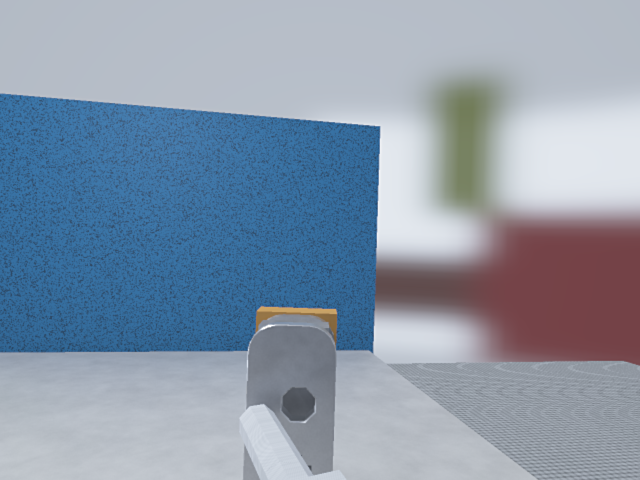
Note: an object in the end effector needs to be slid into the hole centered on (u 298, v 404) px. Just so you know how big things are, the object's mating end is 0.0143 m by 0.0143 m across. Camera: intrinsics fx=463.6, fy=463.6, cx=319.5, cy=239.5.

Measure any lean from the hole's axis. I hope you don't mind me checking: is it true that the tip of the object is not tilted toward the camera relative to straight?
No

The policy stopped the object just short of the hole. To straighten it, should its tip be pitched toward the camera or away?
Its tip should be pitched away from the camera.

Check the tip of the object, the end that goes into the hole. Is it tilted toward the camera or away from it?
Toward the camera

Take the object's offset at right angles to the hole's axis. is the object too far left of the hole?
yes

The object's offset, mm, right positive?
-15.6 mm

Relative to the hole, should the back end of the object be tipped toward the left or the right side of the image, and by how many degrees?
Toward the left side, 23 degrees

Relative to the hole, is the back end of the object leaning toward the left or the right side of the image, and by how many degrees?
Toward the right side, 23 degrees

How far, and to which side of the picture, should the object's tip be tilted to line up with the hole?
23° to the right

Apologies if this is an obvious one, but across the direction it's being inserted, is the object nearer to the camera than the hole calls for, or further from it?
further

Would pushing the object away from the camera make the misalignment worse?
Yes
